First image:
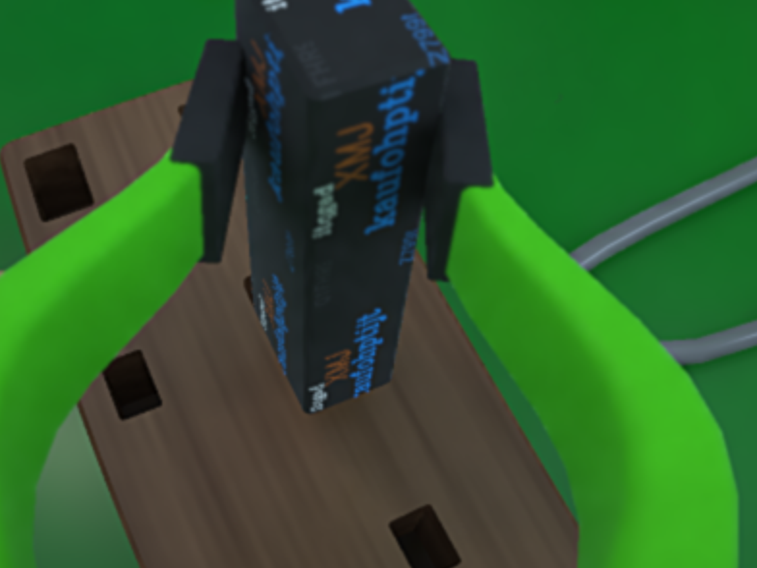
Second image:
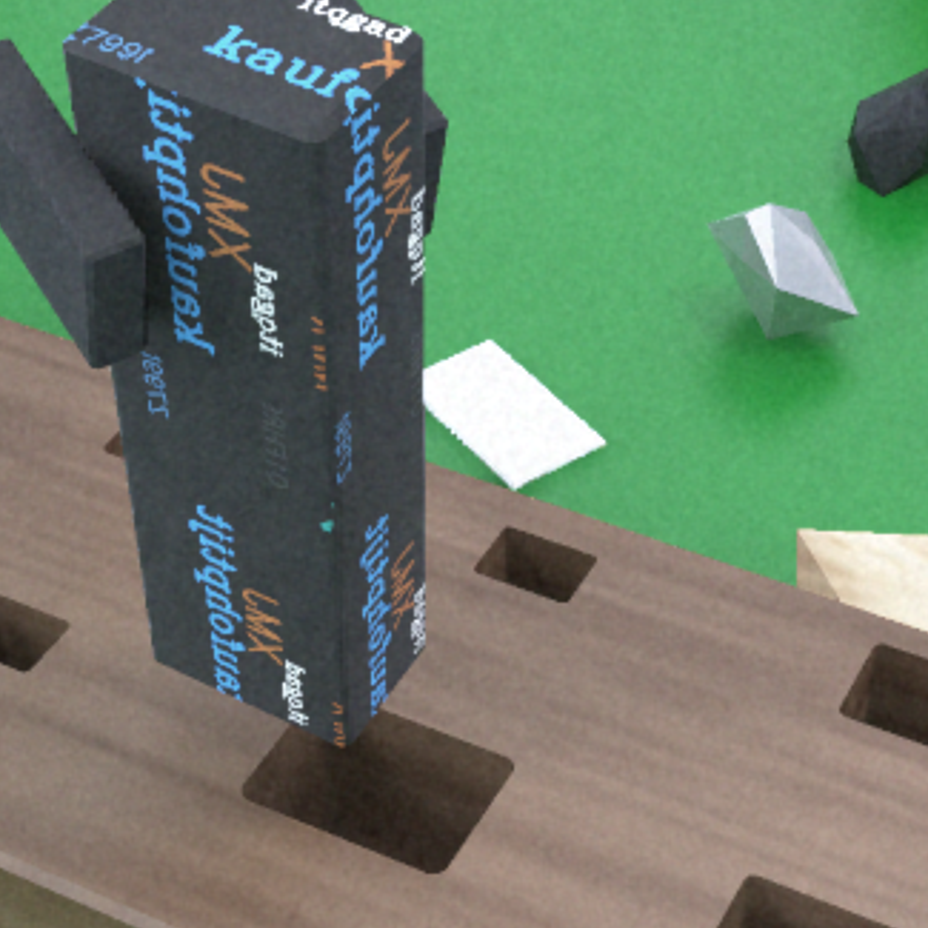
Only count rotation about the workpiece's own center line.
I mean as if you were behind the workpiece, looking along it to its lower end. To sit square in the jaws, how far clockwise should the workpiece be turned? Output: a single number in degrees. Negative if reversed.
+28
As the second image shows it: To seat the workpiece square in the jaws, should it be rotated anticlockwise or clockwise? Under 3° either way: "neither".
Clockwise
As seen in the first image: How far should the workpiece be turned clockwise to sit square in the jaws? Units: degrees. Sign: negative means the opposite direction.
+28
